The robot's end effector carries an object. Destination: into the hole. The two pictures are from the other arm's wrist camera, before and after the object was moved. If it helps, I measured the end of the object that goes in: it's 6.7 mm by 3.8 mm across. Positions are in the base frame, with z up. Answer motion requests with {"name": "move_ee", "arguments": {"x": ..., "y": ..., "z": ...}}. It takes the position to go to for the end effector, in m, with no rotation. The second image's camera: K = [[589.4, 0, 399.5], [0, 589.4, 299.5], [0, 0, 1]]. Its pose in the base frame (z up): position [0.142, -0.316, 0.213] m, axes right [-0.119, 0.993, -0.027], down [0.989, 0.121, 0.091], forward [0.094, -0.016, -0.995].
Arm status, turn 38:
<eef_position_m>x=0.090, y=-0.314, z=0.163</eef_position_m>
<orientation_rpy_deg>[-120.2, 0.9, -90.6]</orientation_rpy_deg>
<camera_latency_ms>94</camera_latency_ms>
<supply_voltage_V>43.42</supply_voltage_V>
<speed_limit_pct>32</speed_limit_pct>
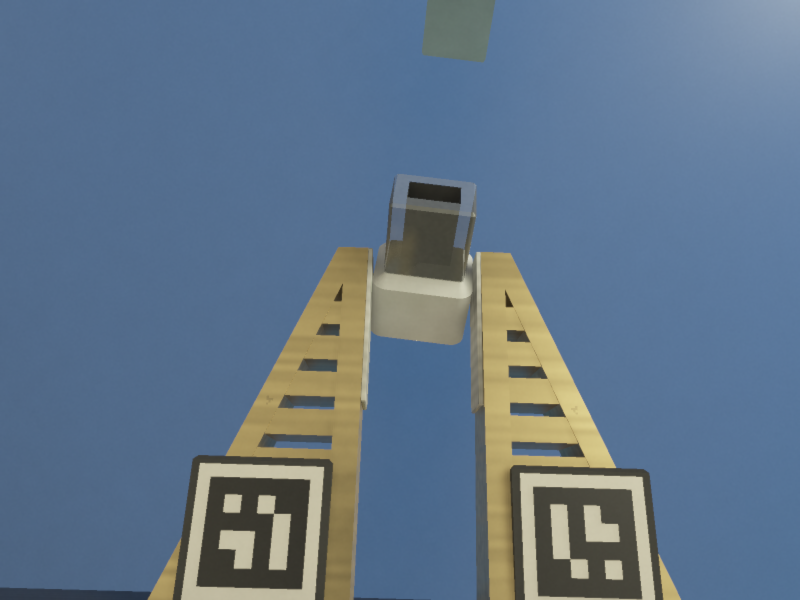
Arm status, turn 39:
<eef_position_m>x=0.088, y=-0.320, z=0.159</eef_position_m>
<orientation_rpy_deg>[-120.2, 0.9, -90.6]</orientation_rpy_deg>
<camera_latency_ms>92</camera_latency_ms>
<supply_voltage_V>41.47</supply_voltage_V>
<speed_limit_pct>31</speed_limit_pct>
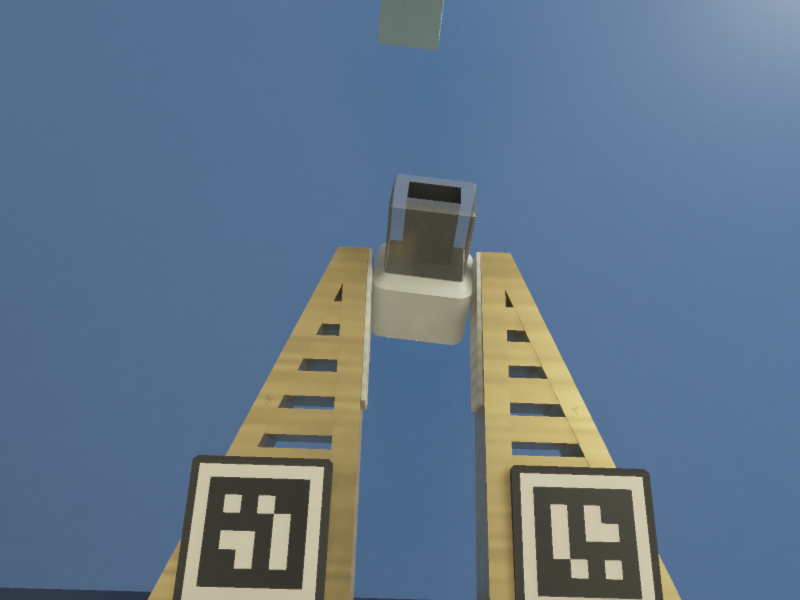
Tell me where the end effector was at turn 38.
x=0.090, y=-0.314, z=0.163
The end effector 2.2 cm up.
{"name": "move_ee", "arguments": {"x": 0.088, "y": -0.320, "z": 0.181}}
